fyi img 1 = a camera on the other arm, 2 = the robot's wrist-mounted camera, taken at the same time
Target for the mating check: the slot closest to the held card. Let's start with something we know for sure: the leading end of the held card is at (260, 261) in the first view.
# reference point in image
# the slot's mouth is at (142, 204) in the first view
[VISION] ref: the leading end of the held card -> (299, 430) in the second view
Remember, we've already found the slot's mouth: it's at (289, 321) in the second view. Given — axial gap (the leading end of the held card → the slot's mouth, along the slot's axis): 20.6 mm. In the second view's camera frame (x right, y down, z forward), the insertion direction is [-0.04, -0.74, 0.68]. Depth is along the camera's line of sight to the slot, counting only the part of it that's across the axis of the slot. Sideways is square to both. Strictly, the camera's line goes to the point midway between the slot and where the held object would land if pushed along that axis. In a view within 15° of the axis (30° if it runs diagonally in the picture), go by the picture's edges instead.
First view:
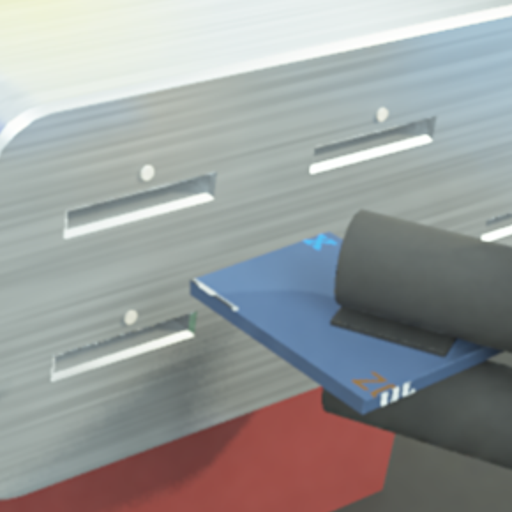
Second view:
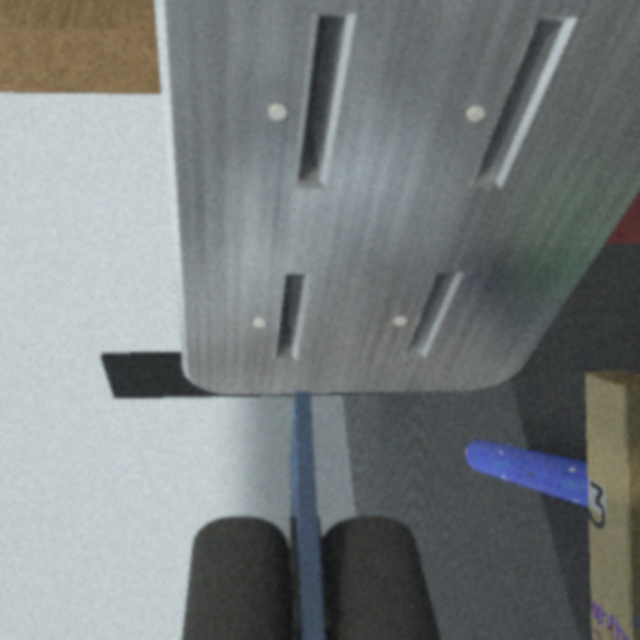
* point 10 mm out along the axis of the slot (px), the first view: (186, 235)
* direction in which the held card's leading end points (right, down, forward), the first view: [-0.56, -0.41, 0.72]
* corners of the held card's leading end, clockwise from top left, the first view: (189, 279), (327, 230), (326, 244), (188, 293)
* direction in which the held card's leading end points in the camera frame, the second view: [0.00, -0.73, 0.68]
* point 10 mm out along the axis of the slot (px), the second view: (294, 376)
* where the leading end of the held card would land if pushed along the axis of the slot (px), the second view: (288, 307)

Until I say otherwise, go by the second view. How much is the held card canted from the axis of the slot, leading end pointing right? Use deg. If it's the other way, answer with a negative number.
2

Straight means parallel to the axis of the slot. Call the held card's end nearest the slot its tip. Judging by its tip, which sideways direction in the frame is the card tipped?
Right

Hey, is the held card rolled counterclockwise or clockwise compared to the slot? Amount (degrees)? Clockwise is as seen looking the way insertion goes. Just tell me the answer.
3° counterclockwise

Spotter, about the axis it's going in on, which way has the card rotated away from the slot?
Counterclockwise
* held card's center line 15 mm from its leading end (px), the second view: (303, 543)
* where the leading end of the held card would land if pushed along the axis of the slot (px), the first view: (165, 195)

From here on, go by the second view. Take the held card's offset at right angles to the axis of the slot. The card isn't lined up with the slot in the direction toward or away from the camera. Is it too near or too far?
Too near

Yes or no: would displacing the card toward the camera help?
No

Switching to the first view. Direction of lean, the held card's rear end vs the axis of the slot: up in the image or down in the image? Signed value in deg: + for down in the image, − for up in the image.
-2

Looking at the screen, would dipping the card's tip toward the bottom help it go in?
No
